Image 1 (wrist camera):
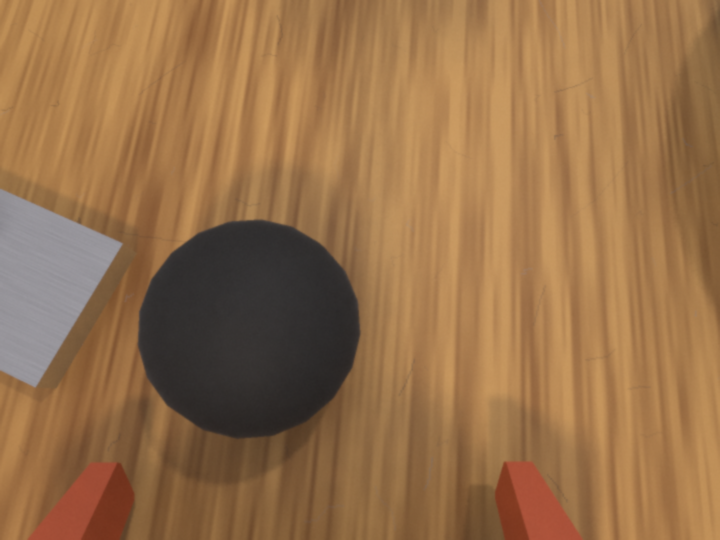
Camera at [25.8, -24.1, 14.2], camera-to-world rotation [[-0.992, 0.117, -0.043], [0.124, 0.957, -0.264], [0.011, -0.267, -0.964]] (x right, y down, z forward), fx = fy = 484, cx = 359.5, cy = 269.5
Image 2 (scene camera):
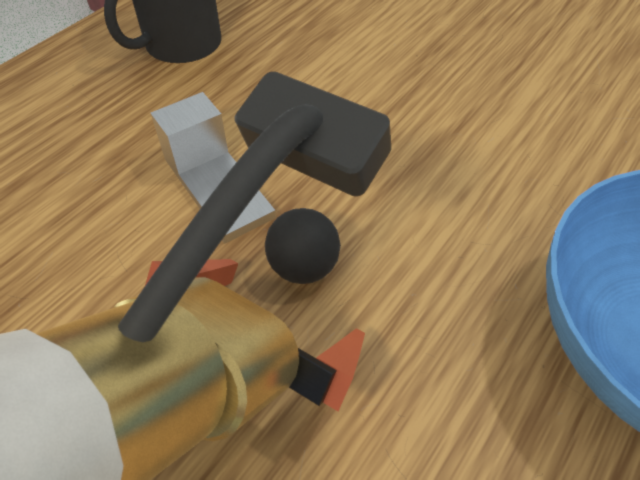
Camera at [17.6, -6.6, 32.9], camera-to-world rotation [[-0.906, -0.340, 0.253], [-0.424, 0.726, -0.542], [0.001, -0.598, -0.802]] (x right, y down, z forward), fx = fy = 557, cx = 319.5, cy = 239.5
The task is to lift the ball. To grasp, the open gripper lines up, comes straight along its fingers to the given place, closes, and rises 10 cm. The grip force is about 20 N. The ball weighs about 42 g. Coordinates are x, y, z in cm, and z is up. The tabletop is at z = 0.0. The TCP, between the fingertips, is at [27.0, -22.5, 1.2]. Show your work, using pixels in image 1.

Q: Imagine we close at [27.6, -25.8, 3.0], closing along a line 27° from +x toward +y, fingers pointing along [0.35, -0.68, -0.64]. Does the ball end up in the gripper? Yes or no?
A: Open fingertips: [86, 461] and [430, 233]
Their height above the table: 3.0 cm
Way in: clear.
The fingers overlap it by 1.8 cm from their tips.
Width at the pads: 4.8 cm
Once gripped, the pads press on it about 20° from head-on.
Weight: about 42 g
Center of mass: [254, 326]
The pads can hold that.
Answer: Yes
